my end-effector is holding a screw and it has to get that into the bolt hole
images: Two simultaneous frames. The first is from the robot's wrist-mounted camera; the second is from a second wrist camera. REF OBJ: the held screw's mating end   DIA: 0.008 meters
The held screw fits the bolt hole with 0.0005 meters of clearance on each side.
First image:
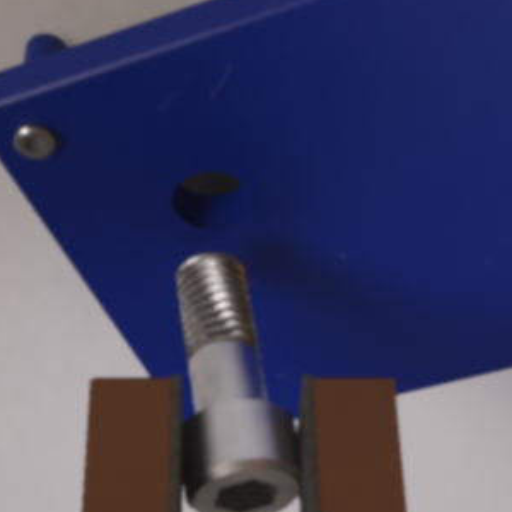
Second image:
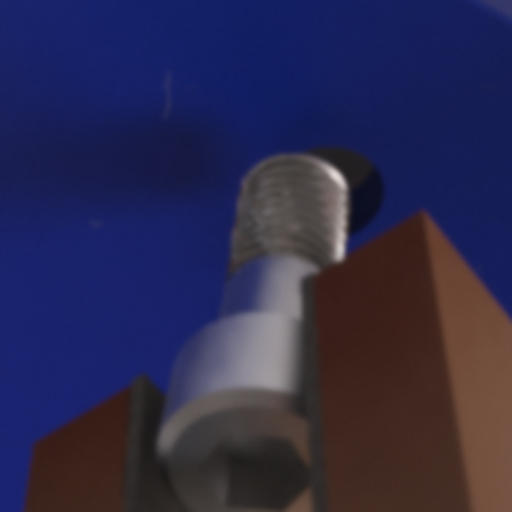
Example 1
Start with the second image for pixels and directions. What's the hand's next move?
Tilt the screw's tail end 9° right, pivoting on its leading end. Move the screw 2.3 mm right and 4.7 mm to the far side. Then push it straight in.
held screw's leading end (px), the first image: (209, 272)
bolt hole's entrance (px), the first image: (211, 201)
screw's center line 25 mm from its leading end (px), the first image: (240, 462)
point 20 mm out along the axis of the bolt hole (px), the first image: (210, 334)
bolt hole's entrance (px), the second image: (326, 194)
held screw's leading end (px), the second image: (295, 195)
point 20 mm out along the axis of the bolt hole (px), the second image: (353, 362)
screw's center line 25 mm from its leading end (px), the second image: (263, 427)
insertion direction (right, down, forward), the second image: [-0.06, -0.60, 0.80]
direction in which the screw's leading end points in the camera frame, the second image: [0.09, -0.60, 0.79]
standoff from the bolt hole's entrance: 6.2 mm
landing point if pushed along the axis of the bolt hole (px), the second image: (288, 148)
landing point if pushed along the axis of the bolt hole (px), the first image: (209, 234)

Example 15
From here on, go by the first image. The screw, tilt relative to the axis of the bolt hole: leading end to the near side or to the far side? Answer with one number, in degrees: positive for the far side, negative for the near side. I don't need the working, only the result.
-5

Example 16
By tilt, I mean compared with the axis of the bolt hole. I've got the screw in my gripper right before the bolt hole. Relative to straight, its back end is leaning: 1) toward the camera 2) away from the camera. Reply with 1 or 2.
2

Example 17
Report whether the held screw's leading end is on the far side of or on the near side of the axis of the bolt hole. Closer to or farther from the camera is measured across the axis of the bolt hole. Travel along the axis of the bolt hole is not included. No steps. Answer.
far side

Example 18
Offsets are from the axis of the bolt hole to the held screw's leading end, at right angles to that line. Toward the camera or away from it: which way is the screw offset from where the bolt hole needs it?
Away
